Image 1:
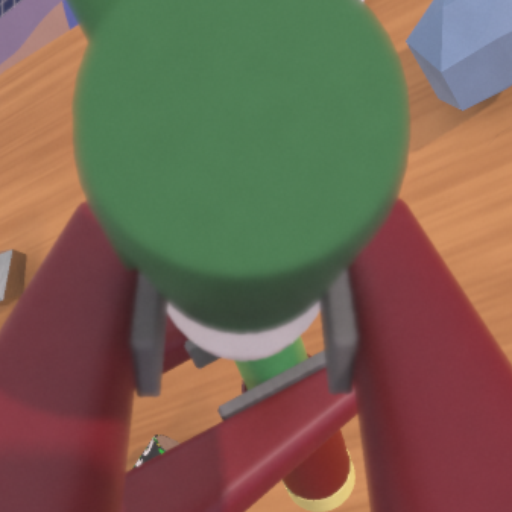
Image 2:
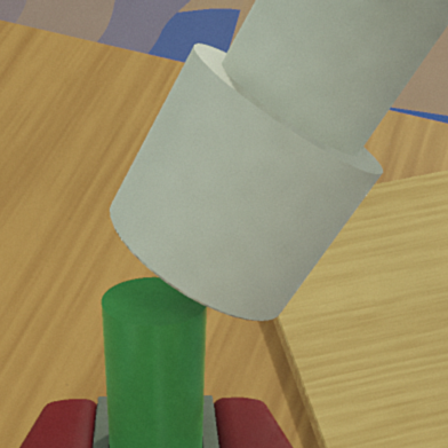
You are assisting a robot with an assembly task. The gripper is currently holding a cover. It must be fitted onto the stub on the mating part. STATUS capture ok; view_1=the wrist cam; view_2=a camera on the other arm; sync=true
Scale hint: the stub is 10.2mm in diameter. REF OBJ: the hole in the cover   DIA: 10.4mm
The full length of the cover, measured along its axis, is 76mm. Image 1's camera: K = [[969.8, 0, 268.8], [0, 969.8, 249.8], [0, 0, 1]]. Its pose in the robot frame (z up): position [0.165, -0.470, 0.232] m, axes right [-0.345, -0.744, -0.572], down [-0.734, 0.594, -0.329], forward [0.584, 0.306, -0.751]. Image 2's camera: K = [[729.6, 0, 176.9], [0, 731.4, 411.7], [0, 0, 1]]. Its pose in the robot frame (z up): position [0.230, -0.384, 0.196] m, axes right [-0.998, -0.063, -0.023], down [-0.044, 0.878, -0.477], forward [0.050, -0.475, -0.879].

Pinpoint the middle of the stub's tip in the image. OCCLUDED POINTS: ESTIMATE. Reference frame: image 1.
[239, 279]
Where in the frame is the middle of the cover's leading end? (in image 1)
[243, 285]
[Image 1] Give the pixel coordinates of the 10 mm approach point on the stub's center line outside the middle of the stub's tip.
[221, 235]
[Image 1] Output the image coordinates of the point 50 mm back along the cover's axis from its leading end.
[242, 211]
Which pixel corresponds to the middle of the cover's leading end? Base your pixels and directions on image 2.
[197, 258]
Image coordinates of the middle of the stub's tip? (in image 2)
[154, 300]
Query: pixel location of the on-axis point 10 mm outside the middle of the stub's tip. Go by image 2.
[153, 197]
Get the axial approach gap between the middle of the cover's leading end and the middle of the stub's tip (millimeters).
4 mm
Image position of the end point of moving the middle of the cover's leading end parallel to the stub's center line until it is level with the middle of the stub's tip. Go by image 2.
[196, 301]
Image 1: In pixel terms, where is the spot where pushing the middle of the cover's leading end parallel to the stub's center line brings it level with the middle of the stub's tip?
[251, 303]
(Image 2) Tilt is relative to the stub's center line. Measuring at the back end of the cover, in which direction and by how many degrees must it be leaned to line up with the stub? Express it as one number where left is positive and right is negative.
+29°
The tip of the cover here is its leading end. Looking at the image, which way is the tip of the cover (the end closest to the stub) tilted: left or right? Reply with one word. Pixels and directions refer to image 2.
left
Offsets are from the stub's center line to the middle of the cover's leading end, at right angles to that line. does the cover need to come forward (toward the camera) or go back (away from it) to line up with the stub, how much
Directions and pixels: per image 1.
back, 4 mm
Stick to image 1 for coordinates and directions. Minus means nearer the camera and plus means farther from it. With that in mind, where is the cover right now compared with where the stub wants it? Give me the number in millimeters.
-4 mm
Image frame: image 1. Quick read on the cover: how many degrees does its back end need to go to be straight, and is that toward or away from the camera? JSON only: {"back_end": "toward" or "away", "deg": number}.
{"back_end": "away", "deg": 29}
